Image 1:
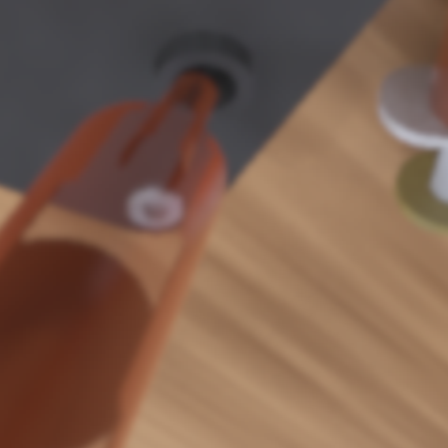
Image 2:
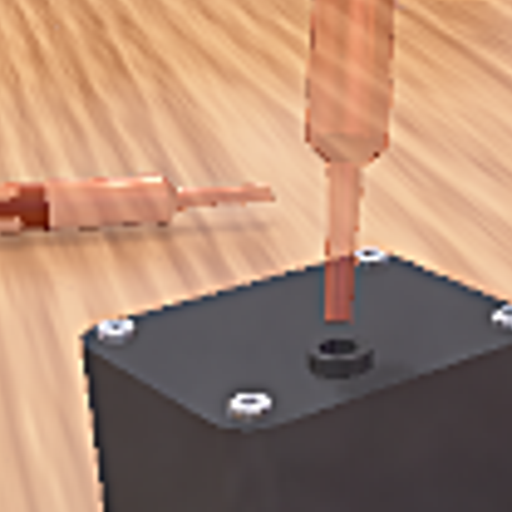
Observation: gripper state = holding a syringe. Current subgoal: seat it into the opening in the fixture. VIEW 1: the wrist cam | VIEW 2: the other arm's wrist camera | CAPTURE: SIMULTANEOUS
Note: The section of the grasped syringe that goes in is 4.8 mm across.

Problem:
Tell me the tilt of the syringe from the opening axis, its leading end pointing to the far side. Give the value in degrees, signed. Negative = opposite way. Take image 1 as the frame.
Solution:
29
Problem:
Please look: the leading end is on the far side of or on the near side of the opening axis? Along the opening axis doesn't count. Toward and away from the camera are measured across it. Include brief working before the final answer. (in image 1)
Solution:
Image 1: leading end at [193, 94], opening at [204, 88]
Image 2: leading end at [337, 321], opening at [338, 347]
Let g be the gap along the axis, d the offset away from image 1's camera, and s the offset to the right in image 1
s ≈ -0.9 mm
In image 1 it looks 0.6 mm out along the axis: 0.68 g + 0.73 d = 0.6
In image 2 it looks 3.6 mm out along the axis: 0.92 g - 0.35 d - 0.18 s = 3.6
Solving: g = 3.0 mm, d = -2.0 mm
So: Near side
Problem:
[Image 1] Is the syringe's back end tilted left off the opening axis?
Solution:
Yes
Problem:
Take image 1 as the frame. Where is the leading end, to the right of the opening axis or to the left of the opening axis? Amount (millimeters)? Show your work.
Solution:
Leading end at [193, 94], opening at [204, 88]
Gap along the axis ≈ 3.0 mm
Pushed straight in, it lands at [194, 71]
Its miss has a component of 10.9 px left
Scale that way ≈ 11.53 px/mm
Offset = 10.9 / 11.53 = 0.9 mm
So: Left, 0.9 mm
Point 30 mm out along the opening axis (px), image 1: [199, 354]
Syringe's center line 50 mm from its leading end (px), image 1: [68, 307]
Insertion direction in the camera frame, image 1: [-0.16, -0.71, 0.69]
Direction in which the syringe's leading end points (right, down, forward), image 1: [-0.11, -0.28, 0.95]
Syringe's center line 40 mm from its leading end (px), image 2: [352, 38]
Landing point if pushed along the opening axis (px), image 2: [338, 341]
